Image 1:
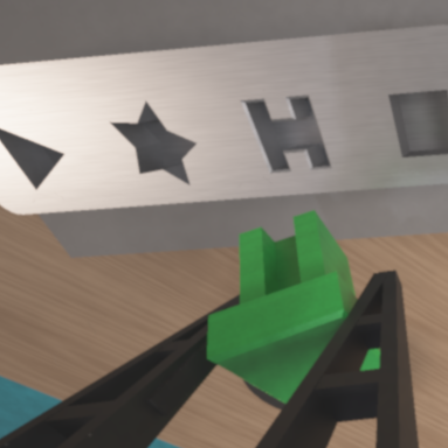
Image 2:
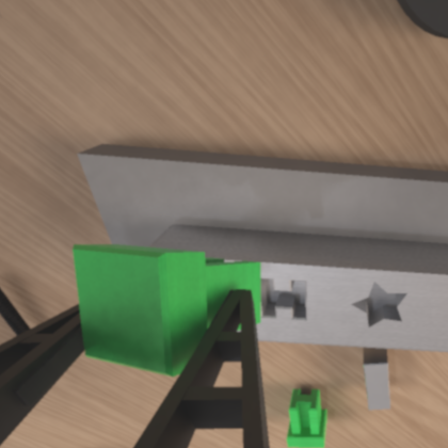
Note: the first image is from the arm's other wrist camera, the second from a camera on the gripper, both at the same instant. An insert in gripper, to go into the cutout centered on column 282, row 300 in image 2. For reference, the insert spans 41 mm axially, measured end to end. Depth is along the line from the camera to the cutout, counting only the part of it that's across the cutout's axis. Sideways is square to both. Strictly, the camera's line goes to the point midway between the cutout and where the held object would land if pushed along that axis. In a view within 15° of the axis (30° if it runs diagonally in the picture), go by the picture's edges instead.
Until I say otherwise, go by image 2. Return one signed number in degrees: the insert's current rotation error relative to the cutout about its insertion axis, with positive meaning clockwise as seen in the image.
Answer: -5
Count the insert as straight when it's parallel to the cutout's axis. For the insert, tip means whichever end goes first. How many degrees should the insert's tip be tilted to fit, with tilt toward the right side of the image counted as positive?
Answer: -28°
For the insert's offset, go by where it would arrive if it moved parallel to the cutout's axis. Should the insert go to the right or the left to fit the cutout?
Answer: It should go to the right.
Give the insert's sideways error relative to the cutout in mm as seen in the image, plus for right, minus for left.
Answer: -16.8 mm
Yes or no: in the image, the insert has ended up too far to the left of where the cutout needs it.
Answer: Yes
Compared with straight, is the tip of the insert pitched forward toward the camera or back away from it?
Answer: The tip is pitched back away from the camera.
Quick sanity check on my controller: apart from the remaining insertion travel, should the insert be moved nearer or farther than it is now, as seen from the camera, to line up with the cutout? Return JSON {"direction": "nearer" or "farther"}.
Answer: {"direction": "farther"}
